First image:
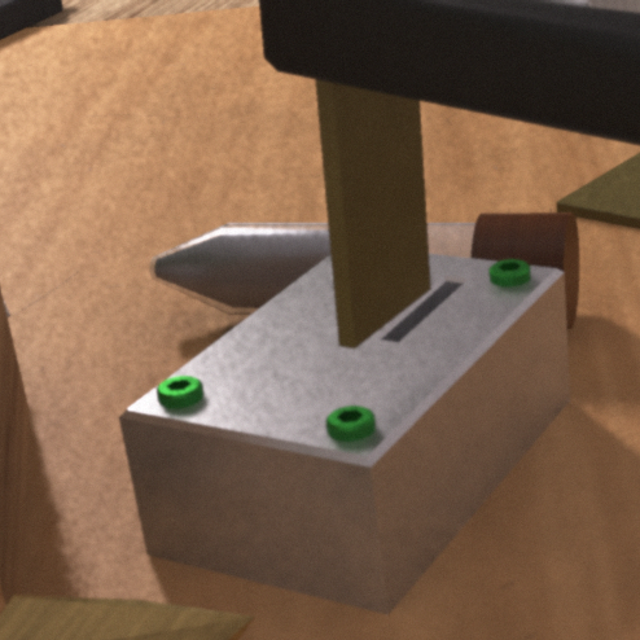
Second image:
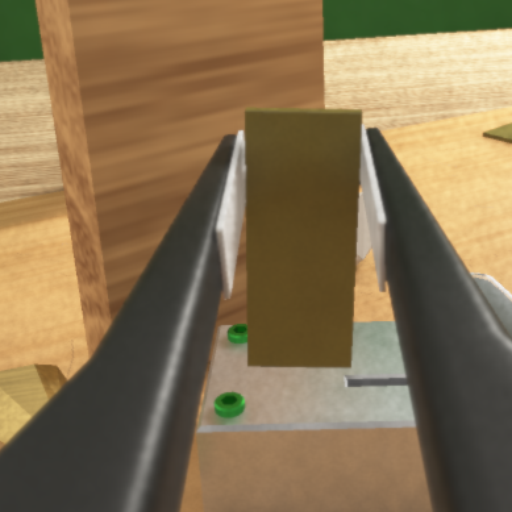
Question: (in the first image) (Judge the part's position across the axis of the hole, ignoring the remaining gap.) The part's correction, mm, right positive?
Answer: 5 mm
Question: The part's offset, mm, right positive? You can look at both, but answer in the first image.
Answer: -5 mm
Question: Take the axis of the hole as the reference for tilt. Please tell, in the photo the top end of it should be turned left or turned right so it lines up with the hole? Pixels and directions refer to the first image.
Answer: left
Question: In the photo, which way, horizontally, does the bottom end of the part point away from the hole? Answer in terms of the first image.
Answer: Left
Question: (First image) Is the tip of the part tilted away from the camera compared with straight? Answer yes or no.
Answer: no
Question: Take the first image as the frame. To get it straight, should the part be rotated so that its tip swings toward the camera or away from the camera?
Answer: Away from the camera
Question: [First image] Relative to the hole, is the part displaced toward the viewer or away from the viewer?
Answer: Toward the viewer
